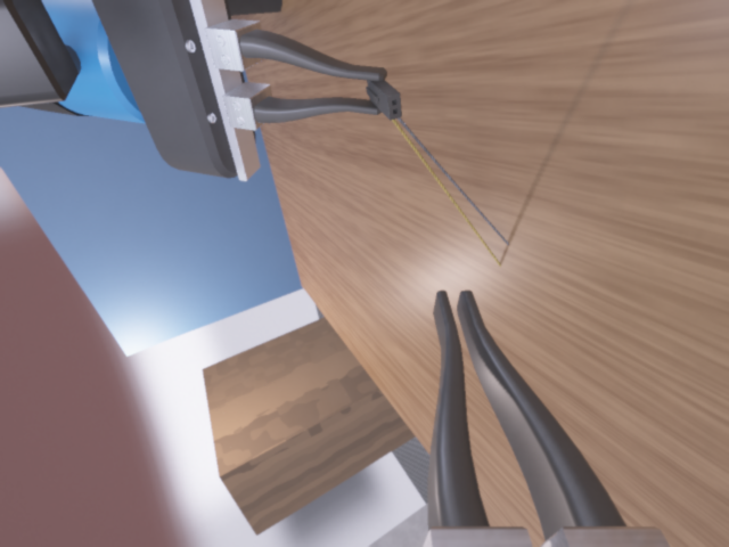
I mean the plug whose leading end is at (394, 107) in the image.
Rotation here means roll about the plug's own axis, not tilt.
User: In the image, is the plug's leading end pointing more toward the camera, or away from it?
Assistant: toward

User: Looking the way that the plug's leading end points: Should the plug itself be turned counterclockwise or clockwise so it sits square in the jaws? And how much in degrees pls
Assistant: counterclockwise, 11.4°
